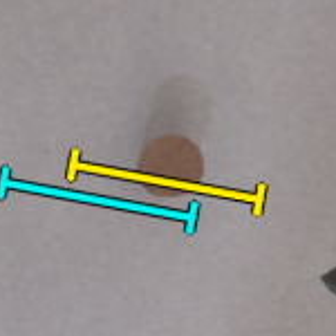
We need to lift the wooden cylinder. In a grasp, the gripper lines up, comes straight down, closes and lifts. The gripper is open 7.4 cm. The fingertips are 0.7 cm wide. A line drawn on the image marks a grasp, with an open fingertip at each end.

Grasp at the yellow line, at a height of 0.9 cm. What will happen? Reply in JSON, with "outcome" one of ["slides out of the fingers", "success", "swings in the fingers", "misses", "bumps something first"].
{"outcome": "success"}
